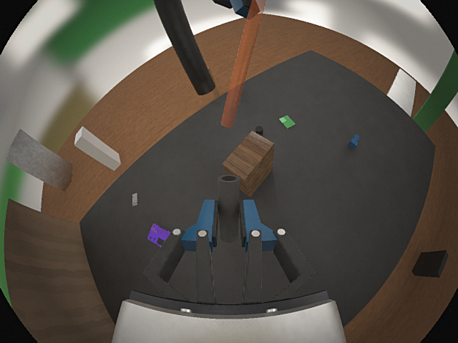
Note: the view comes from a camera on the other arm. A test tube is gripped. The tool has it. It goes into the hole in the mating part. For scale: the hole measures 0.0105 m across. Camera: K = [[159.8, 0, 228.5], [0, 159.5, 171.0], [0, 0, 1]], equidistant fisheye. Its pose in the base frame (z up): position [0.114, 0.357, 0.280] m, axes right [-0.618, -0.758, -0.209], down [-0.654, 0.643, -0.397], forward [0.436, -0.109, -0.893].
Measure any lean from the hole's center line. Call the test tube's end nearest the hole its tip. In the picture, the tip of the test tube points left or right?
left

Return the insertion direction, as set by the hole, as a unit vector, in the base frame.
[-0.49, 0.58, -0.65]

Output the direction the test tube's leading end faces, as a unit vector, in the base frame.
[-0.14, 0.62, -0.78]

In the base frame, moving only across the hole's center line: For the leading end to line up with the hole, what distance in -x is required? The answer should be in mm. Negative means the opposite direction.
0.5

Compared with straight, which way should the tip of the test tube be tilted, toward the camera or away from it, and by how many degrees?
Toward the camera, 17.9°

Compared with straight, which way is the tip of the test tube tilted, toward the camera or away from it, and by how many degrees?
Away from the camera, 17.9°

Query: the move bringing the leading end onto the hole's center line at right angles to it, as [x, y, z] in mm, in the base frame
[-0.5, -1.1, -0.6]

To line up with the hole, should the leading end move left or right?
right

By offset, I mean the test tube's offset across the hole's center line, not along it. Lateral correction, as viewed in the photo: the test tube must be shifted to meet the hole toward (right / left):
Right
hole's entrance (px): [229, 178]
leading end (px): [226, 125]
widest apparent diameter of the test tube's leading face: 11 px
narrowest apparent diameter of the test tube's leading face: 3 px
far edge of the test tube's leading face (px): [227, 123]
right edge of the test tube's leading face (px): [232, 126]
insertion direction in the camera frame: [0.00, 0.95, 0.30]
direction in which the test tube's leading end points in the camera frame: [-0.22, 0.80, 0.56]
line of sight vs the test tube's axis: 71.5°
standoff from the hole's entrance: 36.5 mm
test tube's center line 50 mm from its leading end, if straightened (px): [226, 53]
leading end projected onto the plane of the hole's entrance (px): [227, 178]
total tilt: 21.7°
